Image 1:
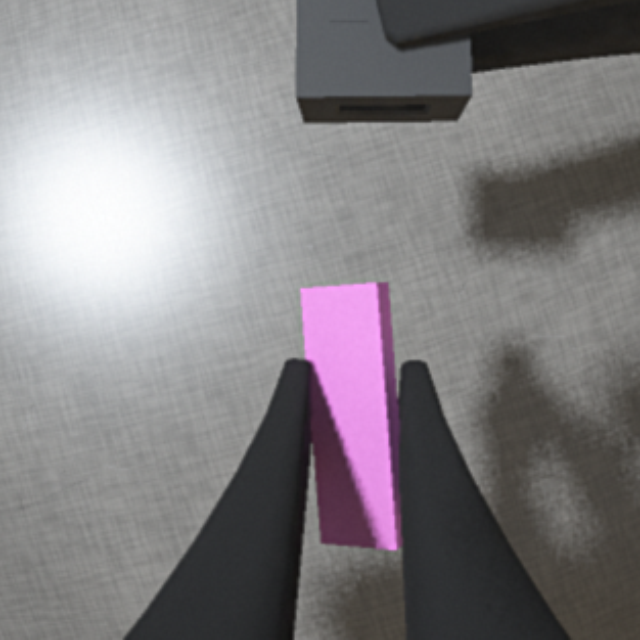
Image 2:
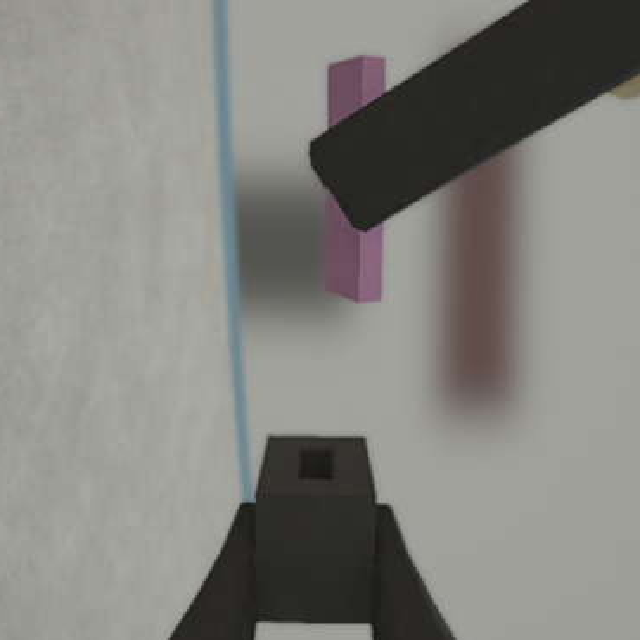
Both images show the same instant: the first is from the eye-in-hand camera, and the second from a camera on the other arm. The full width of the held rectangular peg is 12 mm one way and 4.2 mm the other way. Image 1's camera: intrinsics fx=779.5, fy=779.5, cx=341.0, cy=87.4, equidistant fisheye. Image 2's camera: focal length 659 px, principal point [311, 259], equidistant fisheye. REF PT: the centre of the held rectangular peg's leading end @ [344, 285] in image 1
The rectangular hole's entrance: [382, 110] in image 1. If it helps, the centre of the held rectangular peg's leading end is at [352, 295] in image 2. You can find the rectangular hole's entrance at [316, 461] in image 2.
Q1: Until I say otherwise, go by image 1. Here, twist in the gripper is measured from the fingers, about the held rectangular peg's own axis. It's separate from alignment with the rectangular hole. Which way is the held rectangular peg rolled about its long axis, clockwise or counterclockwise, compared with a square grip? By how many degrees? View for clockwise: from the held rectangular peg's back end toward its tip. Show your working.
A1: Across its tip, its midline runs from [307, 288] to [382, 282]
Square in the fingers, that would run from [302, 288] to [386, 282]
So it's rolled about 26° counterclockwise
Answer: counterclockwise, 26°
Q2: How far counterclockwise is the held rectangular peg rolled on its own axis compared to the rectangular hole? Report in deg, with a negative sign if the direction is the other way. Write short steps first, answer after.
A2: Across its tip, its midline runs from [307, 288] to [382, 282]
Matched to the rectangular hole, that would run from [302, 288] to [386, 282]
So it's rolled about 26° counterclockwise
Answer: +26
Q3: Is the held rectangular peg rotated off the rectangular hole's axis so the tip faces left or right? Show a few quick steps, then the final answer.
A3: Tip at [344, 285]
30 mm back along its center line: [359, 488]
If it were straight, that would be at [345, 489]
The difference has a component of 14.2 px right
At about 7.02 px/mm, that's 14.2 / 7.02 = 2.0 mm
Its back end leans asin(2.0 / 30) = 4° that way, so its tip points left
Answer: left
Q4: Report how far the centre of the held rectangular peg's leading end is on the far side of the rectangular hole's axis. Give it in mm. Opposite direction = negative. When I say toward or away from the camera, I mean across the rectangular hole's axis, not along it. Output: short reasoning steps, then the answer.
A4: Image 1: tip at [344, 285], rectangular hole at [382, 110]
Image 2: tip at [352, 295], rectangular hole at [316, 461]
Let g be the gap along the axis, d the offset away from image 1's camera, and s the offset to the right in image 1
s ≈ -6.0 mm
In image 1 it looks 25.0 mm out along the axis: 0.97 g + 0.23 d + 0.01 s = 25.0
In image 2 it looks 5.6 mm across the axis (right is positive): -1.0 d + 0.01 s = 5.6
Solving: g = 27.2 mm, d = -5.7 mm
Answer: -5.7
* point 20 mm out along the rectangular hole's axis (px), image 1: [384, 239]
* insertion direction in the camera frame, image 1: [-0.01, -0.97, 0.26]
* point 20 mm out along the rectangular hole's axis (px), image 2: [317, 344]
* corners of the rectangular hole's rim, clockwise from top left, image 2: [300, 447], [332, 447], [334, 478], [297, 477]
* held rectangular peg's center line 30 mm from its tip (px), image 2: [355, 112]
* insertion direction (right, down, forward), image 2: [-0.01, 1.00, 0.08]
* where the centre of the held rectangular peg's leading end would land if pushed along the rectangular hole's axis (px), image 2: [348, 449]
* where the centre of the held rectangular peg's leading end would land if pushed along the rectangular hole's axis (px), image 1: [343, 102]
